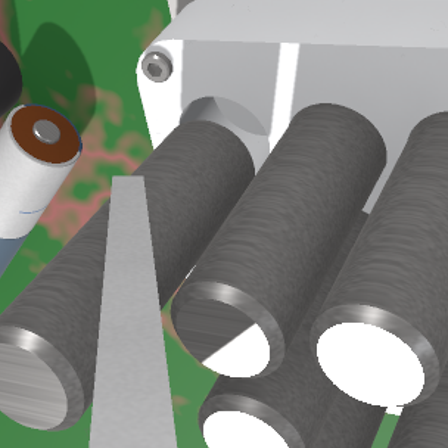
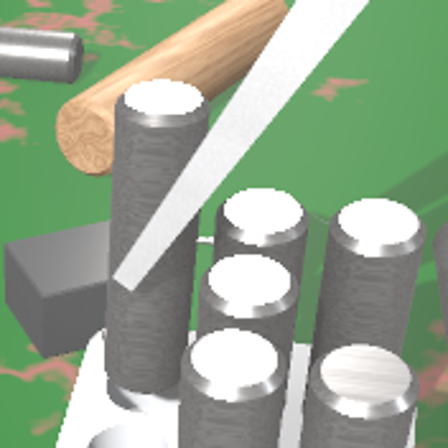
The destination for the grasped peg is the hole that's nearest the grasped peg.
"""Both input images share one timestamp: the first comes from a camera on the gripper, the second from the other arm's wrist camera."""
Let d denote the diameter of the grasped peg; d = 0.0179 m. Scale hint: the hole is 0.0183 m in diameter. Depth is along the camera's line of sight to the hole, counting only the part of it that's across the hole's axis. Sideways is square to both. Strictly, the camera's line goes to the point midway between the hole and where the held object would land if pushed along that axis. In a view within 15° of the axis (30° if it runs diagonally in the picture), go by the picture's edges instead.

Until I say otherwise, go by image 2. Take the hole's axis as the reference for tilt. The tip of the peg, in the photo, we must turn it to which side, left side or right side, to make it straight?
right

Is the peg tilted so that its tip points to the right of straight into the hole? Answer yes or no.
no

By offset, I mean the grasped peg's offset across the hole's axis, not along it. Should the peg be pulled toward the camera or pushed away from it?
pushed

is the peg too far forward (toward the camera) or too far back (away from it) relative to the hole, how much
too far forward, 1.3 mm

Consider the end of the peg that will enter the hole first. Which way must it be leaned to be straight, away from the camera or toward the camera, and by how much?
Away from the camera, 5°

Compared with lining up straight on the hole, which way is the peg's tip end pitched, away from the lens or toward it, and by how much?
Toward the lens, 5°
